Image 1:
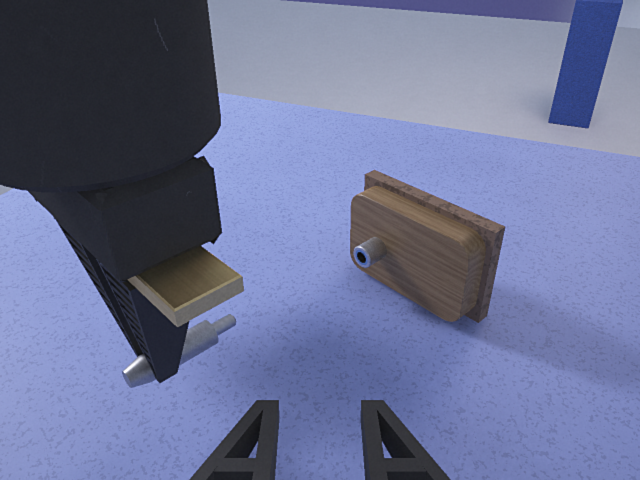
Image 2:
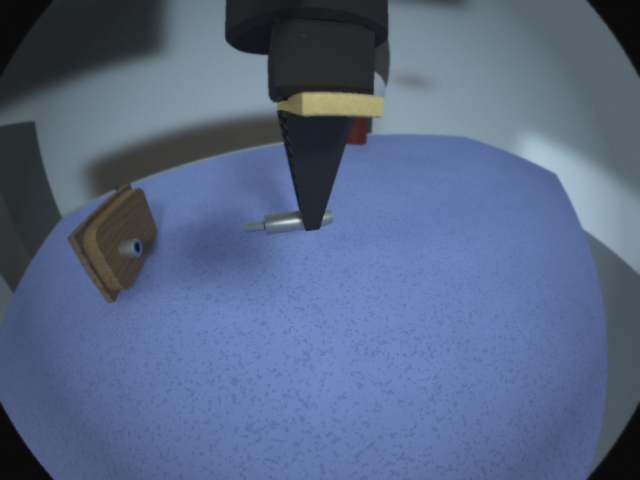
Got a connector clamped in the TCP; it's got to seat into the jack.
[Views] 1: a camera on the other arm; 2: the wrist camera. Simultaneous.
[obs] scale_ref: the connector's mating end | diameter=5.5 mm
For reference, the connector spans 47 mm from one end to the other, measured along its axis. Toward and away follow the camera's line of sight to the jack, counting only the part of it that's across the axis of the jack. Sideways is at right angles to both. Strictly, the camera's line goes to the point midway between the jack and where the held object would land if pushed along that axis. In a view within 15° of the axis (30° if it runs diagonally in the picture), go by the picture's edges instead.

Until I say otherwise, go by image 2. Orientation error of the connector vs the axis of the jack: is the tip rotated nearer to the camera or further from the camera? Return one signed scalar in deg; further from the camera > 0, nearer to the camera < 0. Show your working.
If it were straight, the connector would be seen about 83° from end-on
It's seen about 83° from end-on
Its tail end leans 83 - 83 = 0°
So: 0
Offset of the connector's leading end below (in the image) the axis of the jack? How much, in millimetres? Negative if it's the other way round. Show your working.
Tip at [245, 227], jack at [137, 247]
Gap along the axis ≈ 72.4 mm
Pushed straight in, it lands at [133, 246]
Its miss has a component of 2.2 px toward the top of the picture
Scale that way ≈ 1.67 px/mm
Offset = 2.2 / 1.67 = 1.3 mm
So: -1.3
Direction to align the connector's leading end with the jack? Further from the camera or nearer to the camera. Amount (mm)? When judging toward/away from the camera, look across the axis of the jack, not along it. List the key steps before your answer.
Image 2: tip at [245, 227], jack at [137, 247]
Image 1: tip at [233, 318], jack at [361, 257]
Let g be the gap along the axis, d the offset away from image 2's camera, and s the offset downward in image 2
s ≈ -1.3 mm
In image 2 it looks 56.3 mm out along the axis: 0.81 g + 0.58 d = 56.3
In image 1 it looks -4.8 mm across the axis (down is positive): 0.98 d + 0.22 s = -4.8
Solving: g = 72.8 mm, d = -4.6 mm
So: further, 4.6 mm
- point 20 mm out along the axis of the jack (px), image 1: [331, 275]
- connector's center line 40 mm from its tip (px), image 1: [144, 369]
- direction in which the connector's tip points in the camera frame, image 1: [0.73, -0.39, 0.56]
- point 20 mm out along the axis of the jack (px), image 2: [163, 243]
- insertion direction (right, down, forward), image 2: [-0.97, 0.14, -0.19]
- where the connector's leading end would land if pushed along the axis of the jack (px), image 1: [356, 248]
